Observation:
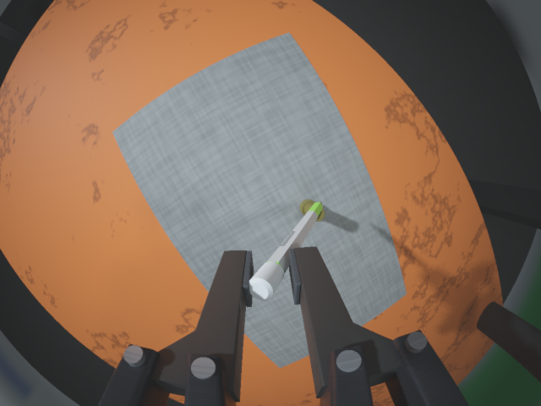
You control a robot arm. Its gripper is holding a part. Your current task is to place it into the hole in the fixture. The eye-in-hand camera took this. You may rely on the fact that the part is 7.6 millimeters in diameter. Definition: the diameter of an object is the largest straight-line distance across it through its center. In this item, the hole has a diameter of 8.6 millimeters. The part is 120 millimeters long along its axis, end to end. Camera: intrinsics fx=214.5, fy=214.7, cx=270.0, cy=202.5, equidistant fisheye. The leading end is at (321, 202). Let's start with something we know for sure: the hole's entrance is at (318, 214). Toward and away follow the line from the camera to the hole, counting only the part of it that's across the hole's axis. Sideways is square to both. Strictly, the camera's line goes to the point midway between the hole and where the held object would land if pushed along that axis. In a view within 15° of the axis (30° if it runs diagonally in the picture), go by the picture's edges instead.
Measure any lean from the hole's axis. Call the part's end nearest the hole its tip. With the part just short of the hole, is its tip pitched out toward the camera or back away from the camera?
Back away from the camera
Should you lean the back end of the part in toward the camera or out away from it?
away
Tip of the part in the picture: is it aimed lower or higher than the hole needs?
higher
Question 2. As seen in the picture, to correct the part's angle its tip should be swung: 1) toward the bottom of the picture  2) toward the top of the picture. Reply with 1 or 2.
1
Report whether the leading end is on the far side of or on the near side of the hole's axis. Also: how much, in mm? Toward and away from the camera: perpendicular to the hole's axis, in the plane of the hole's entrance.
Near side, 8.8 mm
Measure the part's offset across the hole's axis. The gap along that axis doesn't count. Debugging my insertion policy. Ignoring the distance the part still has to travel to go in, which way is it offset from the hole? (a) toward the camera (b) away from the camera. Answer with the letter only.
a
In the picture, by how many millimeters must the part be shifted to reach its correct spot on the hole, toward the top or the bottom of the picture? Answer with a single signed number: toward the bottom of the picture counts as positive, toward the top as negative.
+9.9 mm
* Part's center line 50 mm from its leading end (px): (309, 219)
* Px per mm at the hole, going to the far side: 1.1
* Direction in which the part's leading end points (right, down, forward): [0.35, -0.20, 0.91]
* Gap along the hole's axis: 13.4 mm
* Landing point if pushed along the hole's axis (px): (315, 199)
